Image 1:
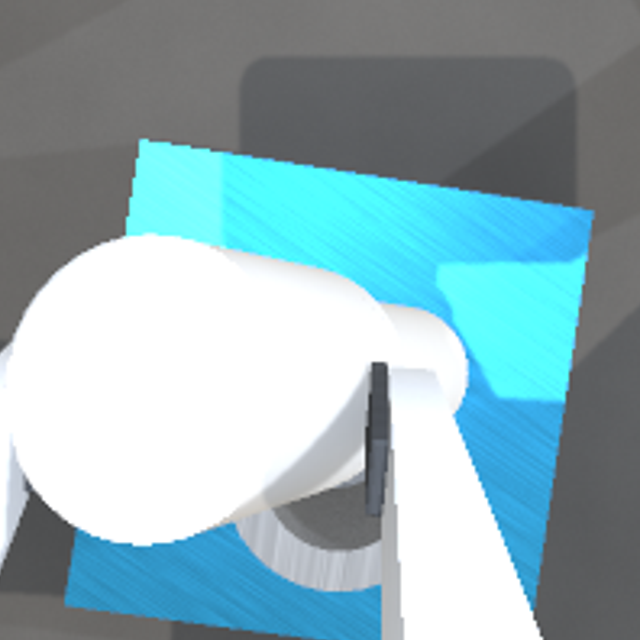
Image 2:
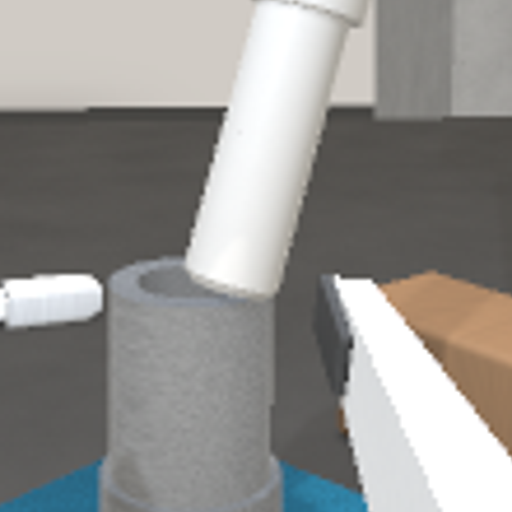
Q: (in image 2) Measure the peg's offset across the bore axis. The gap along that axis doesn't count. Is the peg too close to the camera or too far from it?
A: Too close
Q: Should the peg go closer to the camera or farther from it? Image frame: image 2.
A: Farther
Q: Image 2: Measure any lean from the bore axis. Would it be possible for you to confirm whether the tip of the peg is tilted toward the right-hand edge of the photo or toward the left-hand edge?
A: It is tilted toward the left-hand edge.
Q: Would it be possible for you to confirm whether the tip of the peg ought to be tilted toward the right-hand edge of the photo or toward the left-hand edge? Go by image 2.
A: It ought to be tilted toward the right-hand edge.
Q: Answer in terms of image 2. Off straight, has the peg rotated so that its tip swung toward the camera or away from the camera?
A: Toward the camera
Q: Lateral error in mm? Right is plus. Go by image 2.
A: 6.9 mm
